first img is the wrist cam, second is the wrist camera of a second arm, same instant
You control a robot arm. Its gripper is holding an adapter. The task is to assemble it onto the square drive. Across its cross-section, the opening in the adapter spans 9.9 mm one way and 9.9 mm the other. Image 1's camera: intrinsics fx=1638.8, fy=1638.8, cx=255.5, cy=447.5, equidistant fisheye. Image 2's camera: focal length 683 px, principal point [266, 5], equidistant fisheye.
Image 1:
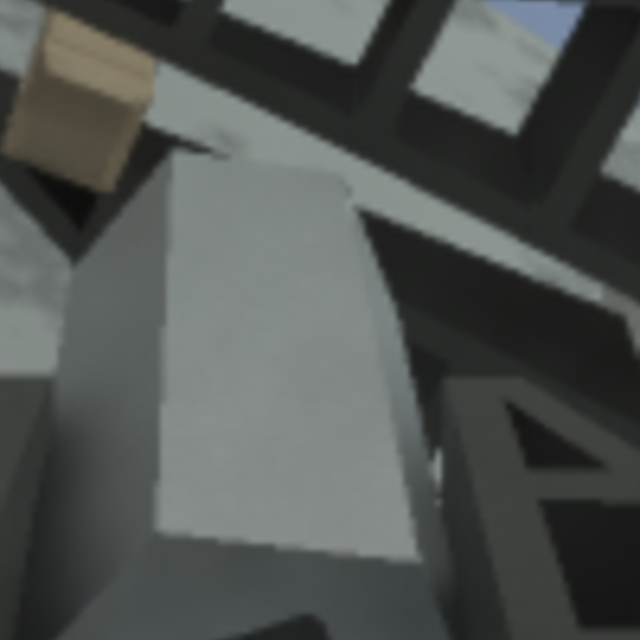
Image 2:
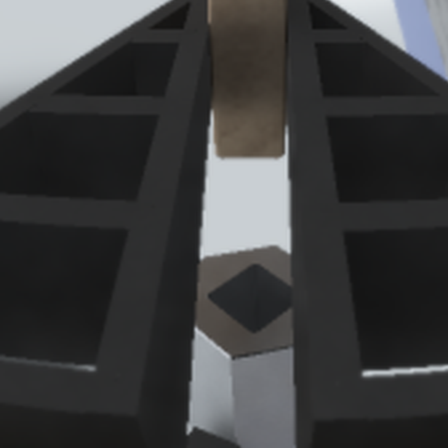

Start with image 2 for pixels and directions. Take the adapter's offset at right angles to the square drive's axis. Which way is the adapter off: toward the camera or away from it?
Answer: Toward the camera, 13.5 mm.

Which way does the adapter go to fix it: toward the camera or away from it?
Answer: Away from the camera, 13.5 mm.
